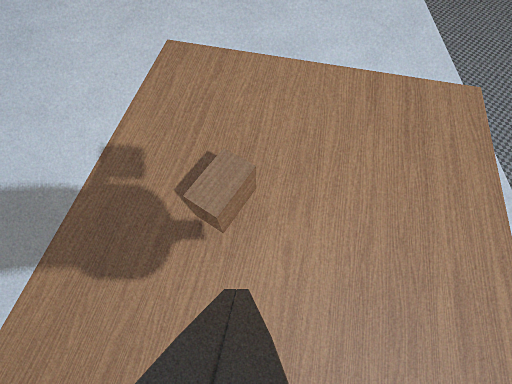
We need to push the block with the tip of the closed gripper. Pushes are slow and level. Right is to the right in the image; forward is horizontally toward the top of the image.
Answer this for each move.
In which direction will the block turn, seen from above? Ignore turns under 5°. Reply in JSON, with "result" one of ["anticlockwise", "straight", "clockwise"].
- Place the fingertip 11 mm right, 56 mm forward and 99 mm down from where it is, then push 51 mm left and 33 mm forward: {"result": "clockwise"}
